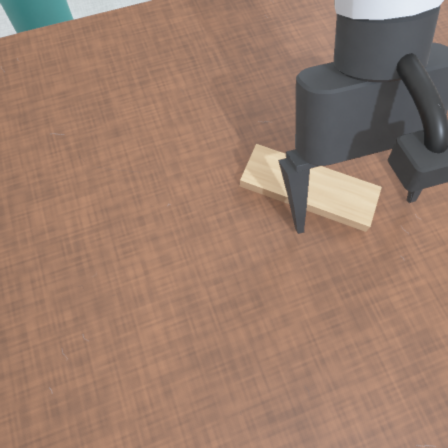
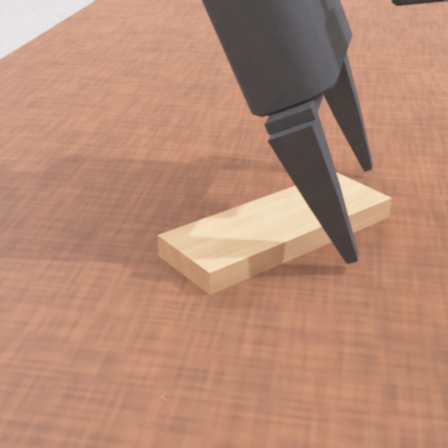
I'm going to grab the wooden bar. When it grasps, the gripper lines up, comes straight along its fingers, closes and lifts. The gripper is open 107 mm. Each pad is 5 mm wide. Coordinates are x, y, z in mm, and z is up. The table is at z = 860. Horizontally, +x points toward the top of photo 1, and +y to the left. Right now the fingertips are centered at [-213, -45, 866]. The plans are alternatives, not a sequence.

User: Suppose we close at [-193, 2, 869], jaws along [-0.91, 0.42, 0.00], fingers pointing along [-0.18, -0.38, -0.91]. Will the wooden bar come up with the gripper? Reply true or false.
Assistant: true

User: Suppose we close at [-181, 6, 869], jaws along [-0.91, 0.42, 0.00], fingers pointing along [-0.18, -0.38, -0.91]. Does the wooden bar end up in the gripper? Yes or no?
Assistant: Yes

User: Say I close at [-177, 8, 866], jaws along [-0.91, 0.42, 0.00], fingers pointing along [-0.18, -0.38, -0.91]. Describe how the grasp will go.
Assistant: It's held firmly, and lifts cleanly.

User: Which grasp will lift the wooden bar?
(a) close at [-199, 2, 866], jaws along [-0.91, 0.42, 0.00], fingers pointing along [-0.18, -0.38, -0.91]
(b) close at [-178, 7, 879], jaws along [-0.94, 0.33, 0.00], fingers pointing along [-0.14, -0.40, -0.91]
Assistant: (a)

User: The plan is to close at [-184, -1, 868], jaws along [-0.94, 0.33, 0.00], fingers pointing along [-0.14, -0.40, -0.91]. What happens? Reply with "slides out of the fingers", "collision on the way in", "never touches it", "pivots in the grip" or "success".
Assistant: success

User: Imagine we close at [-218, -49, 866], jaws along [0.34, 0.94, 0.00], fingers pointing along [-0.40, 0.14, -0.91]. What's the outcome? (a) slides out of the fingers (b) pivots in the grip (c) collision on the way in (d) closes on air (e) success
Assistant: c

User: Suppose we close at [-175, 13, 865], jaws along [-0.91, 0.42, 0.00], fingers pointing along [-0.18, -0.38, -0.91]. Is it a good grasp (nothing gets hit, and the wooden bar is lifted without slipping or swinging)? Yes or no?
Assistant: Yes

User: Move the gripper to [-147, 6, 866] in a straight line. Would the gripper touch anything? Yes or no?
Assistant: Yes
